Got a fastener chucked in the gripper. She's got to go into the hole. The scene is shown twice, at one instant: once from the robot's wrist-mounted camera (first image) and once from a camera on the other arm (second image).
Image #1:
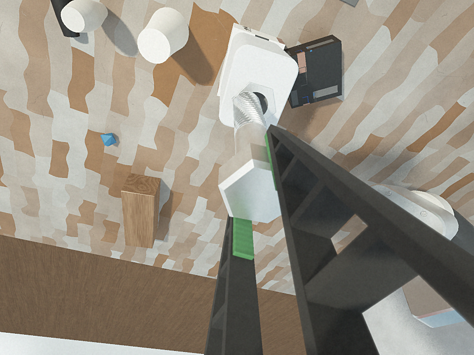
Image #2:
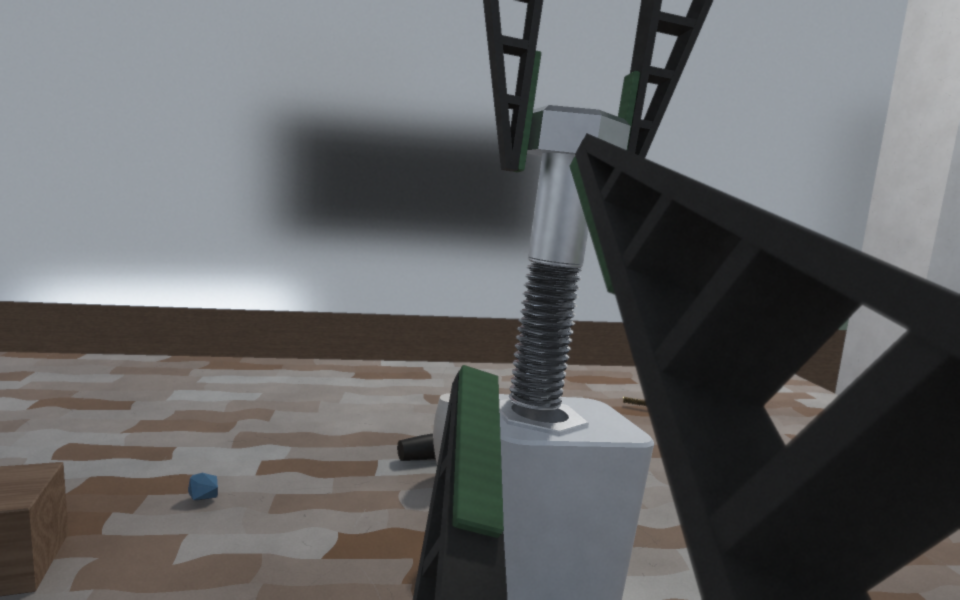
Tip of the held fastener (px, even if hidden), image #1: [246, 104]
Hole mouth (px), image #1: [254, 105]
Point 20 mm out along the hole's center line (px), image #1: [257, 116]
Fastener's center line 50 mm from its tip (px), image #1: [251, 136]
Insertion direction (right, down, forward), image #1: [-0.04, -0.59, 0.80]
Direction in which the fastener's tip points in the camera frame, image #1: [-0.03, -0.61, 0.79]
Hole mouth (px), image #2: [540, 411]
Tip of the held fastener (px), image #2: [534, 402]
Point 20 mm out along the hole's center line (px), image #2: [549, 357]
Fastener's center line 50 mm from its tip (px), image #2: [554, 266]
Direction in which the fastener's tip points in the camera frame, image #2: [-0.13, 0.98, 0.17]
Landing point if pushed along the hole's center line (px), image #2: [533, 405]
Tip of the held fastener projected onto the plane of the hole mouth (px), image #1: [246, 103]

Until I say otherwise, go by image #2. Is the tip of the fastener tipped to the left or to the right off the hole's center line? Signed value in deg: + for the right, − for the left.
+1

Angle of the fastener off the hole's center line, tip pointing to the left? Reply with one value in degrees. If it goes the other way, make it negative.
-1

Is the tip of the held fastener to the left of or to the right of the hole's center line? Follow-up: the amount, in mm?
Left, 3 mm

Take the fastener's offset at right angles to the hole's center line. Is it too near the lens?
No

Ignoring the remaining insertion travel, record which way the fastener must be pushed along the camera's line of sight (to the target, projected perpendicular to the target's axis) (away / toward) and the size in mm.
Toward, 6 mm

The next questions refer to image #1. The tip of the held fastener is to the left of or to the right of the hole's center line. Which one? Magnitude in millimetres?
Left, 5 mm

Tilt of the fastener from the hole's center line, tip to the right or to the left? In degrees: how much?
Right, 1°
